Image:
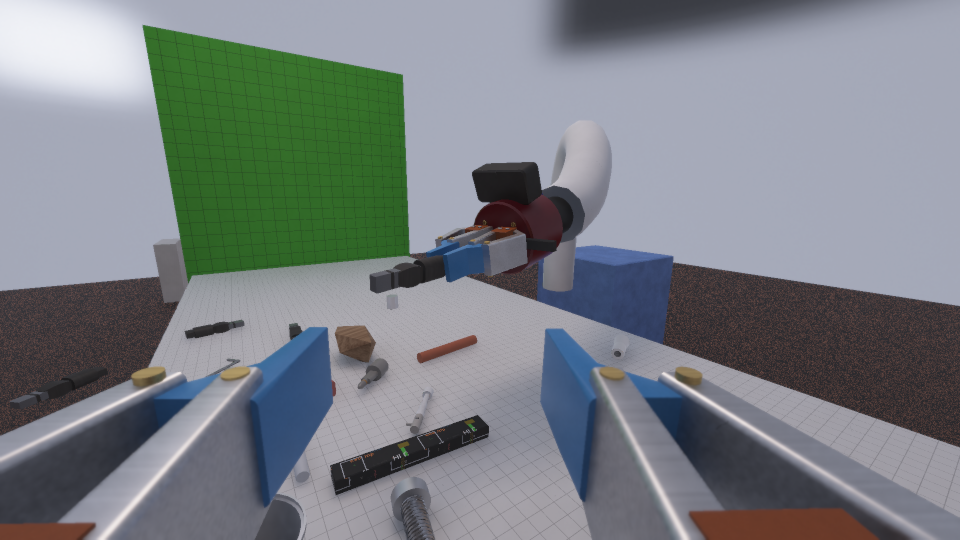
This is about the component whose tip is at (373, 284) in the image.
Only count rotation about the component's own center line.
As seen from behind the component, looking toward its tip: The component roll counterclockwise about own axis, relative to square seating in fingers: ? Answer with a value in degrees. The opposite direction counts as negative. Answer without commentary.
5
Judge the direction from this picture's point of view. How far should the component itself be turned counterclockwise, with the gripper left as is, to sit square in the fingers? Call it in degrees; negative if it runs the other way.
5
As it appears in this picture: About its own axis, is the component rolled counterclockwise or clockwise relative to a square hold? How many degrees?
Clockwise, 5 degrees
